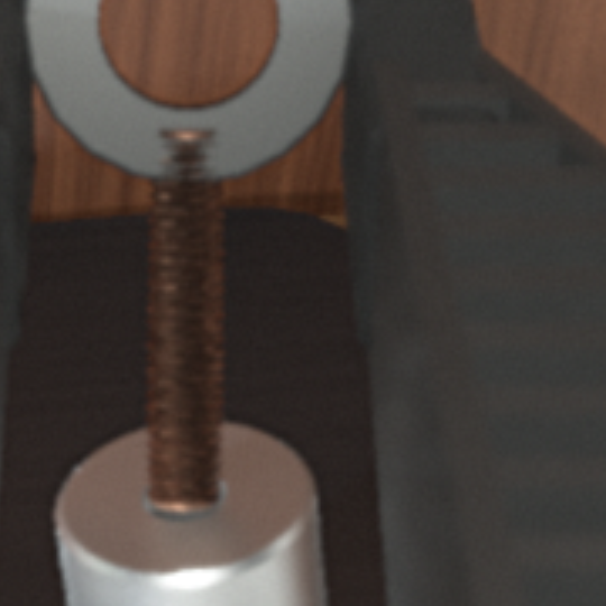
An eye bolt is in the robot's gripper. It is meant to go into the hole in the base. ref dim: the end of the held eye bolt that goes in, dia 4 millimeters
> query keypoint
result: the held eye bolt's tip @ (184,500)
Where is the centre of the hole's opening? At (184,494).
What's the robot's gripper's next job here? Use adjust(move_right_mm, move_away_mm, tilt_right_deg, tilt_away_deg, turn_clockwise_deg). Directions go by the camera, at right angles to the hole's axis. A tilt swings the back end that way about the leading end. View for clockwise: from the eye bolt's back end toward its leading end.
adjust(0.0, 1.5, -7, -21, 0)

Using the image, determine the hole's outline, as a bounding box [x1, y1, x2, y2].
[142, 468, 226, 521]

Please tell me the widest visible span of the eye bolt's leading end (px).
77 px

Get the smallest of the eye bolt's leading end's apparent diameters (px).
23 px

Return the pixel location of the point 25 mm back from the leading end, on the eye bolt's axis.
(188,19)

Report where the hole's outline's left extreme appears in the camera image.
(142,500)

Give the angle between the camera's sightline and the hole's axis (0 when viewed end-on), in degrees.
53°

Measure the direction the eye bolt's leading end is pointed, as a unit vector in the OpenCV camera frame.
[-0.01, 0.99, 0.10]

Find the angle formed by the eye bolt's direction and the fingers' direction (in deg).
115°

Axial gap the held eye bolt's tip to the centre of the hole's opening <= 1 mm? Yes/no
yes

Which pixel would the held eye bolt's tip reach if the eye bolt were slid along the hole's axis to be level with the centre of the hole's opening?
(185,512)

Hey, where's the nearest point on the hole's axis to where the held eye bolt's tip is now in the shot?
(182,482)
